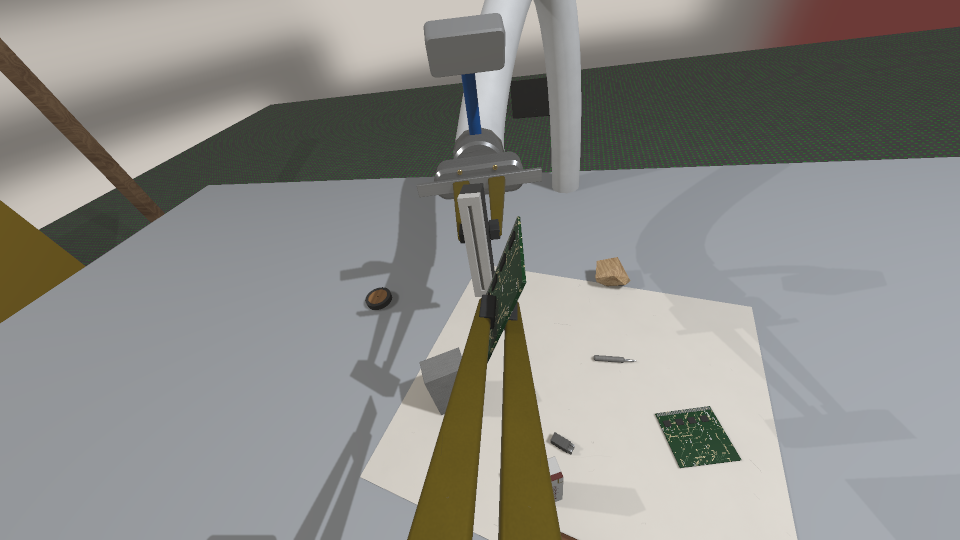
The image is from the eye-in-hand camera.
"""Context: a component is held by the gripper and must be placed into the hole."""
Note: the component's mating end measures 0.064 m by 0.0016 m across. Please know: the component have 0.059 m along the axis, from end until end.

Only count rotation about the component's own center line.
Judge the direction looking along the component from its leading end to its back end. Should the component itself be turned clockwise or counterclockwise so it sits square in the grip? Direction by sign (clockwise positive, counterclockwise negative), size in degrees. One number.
14
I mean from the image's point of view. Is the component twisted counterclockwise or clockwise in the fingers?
clockwise
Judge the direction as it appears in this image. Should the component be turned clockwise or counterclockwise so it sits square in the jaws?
counterclockwise
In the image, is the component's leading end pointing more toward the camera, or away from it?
away
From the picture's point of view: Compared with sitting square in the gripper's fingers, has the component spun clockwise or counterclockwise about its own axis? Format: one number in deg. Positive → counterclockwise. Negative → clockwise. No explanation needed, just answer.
-14
